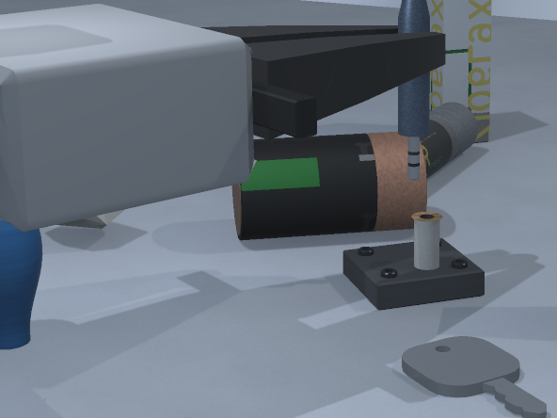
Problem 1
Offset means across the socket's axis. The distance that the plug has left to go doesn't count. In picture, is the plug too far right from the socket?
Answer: No
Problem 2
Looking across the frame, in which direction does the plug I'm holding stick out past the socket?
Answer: To the left.
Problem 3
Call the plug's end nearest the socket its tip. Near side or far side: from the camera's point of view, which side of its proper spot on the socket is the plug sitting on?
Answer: Far side
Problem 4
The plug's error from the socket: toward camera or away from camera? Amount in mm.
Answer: Away from camera, 8.0 mm.
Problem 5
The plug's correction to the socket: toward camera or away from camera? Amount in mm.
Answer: Toward camera, 8.0 mm.
